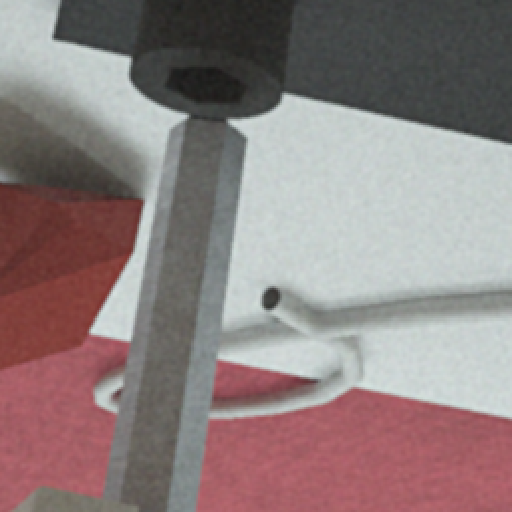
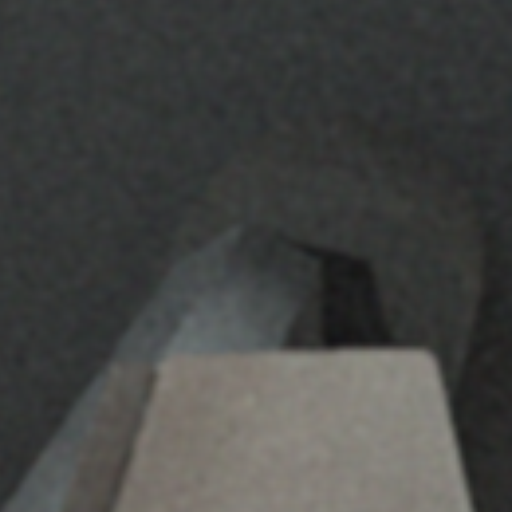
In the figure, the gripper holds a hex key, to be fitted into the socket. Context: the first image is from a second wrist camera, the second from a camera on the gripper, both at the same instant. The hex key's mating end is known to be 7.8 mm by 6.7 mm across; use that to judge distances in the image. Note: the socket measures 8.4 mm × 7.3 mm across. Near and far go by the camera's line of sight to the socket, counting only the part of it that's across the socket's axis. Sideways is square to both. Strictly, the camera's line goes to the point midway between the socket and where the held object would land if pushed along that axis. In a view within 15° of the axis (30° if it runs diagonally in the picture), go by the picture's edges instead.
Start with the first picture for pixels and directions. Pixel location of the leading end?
(209, 129)
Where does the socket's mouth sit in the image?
(205, 85)
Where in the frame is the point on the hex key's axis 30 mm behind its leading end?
(153, 469)
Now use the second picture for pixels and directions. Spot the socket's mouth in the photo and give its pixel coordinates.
(307, 326)
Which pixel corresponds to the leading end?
(250, 302)
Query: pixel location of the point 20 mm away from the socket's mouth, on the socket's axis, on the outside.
(231, 505)
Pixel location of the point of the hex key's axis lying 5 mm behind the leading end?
(229, 338)
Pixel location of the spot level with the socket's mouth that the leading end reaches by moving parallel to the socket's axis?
(261, 279)
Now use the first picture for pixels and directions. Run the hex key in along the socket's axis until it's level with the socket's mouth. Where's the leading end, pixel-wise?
(214, 100)
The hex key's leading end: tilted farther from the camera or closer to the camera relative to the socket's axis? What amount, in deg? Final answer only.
closer, 1°
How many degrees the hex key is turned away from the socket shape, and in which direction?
15° clockwise
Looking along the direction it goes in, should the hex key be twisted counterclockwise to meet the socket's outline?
Yes.
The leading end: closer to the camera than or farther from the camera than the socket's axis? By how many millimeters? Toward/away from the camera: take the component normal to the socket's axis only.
farther, 3.0 mm
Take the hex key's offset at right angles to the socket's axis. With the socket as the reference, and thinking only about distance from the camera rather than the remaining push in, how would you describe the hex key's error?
Further from the camera than the target
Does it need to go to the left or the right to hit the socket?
left
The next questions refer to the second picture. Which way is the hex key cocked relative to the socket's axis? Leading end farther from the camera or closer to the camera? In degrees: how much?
0°
